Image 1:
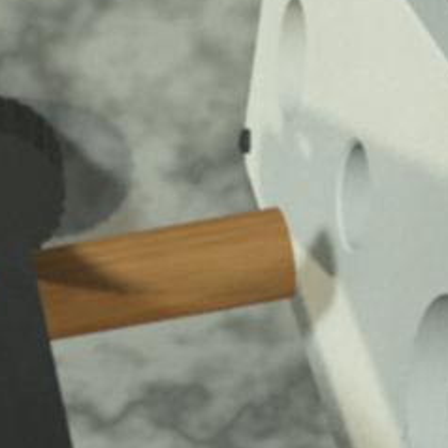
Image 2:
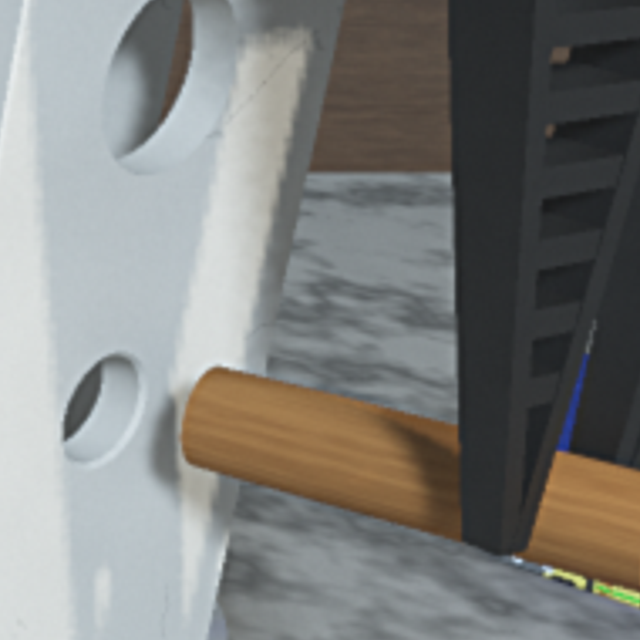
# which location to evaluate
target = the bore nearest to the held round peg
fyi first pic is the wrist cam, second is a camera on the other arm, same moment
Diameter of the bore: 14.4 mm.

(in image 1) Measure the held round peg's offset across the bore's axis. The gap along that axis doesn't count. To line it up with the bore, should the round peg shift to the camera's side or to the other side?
the camera's side
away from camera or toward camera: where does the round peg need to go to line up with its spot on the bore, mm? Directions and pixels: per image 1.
toward camera, 3.3 mm
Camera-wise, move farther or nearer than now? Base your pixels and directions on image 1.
Nearer
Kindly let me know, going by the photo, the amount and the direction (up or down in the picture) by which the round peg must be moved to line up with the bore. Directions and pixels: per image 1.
Up, 7.7 mm
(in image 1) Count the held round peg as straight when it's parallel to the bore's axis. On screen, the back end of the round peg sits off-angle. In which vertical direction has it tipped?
Down
